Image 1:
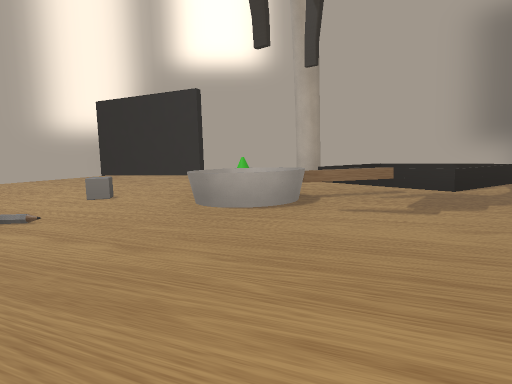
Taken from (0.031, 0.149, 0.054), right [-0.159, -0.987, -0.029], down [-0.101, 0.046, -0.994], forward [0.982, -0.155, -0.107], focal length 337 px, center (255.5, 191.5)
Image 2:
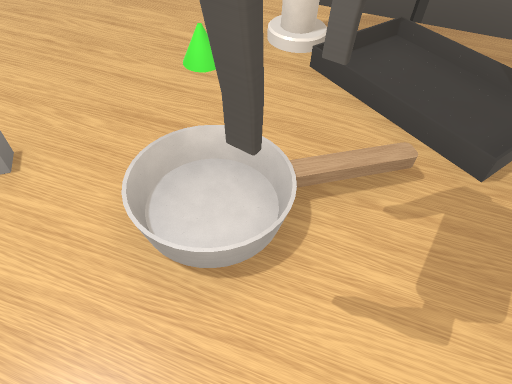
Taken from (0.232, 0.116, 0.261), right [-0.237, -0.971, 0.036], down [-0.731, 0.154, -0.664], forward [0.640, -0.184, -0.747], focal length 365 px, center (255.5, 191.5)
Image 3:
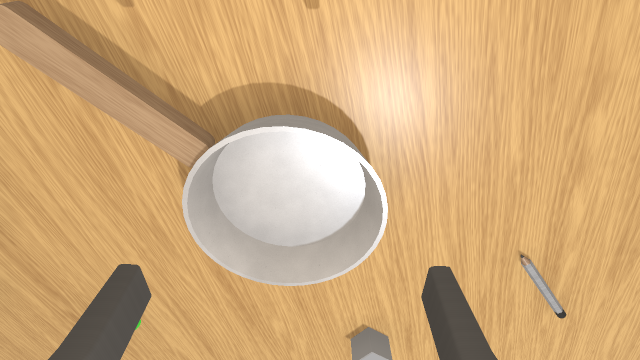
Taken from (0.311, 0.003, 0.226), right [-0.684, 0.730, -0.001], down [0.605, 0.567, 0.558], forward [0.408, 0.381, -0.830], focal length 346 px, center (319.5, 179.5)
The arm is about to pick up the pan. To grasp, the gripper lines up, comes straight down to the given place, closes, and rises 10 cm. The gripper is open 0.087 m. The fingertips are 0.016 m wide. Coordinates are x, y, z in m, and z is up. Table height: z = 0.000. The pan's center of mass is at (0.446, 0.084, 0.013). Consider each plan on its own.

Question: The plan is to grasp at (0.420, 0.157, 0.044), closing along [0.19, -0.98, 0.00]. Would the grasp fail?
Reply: Yes.

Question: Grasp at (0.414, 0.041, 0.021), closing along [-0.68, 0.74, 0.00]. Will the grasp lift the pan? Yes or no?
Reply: No
